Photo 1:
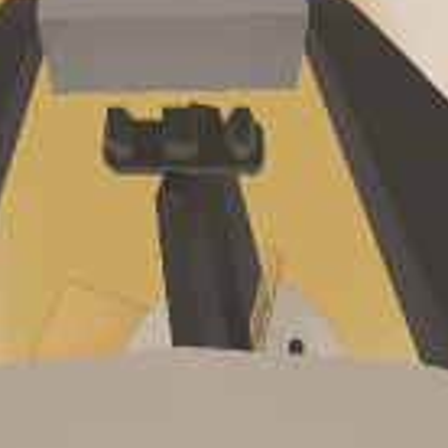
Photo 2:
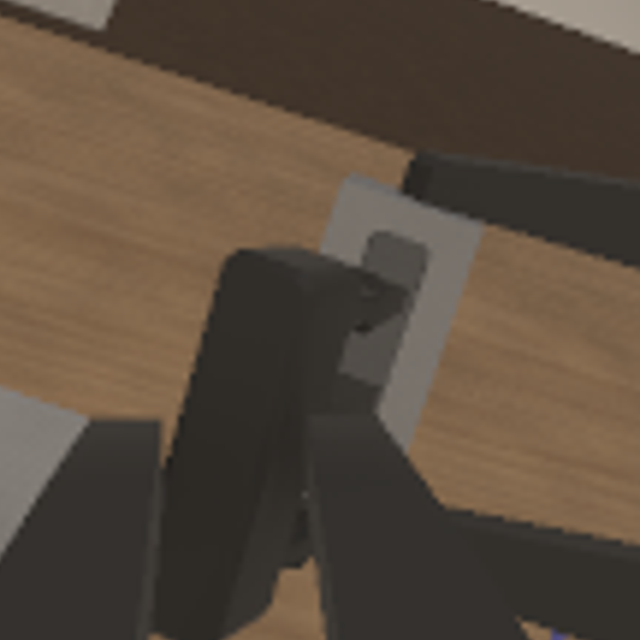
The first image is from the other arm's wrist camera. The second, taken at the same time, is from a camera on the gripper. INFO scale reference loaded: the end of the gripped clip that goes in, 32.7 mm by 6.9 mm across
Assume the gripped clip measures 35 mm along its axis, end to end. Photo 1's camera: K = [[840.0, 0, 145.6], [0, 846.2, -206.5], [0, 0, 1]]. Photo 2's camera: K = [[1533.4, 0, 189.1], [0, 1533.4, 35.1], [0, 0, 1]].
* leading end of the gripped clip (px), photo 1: [178, 123]
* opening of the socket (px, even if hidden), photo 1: [175, 42]
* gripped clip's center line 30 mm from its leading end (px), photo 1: [184, 149]
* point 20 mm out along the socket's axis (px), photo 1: [177, 98]
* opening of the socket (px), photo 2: [361, 359]
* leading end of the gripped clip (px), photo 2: [344, 403]
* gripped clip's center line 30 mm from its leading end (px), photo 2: [237, 443]
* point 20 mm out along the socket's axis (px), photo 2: [351, 386]
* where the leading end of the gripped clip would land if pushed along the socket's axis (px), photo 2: [360, 359]
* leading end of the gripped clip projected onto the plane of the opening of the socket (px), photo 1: [176, 42]

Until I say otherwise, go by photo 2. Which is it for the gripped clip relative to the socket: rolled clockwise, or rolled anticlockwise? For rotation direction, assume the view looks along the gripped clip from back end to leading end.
anticlockwise

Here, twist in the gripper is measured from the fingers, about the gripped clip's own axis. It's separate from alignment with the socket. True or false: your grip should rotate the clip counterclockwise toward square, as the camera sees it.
True

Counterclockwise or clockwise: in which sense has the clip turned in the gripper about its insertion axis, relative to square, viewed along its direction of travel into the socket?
Clockwise

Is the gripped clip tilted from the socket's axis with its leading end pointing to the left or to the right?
right

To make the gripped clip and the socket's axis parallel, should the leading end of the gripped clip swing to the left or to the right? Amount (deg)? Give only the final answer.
left, 16°

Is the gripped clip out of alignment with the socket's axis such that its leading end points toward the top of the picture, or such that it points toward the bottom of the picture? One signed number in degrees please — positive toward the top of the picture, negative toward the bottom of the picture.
-2

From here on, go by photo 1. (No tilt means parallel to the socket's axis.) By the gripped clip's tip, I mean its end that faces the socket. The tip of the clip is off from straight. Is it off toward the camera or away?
toward

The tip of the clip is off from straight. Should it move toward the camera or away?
away

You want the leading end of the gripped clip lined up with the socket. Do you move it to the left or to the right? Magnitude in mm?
0.0 mm
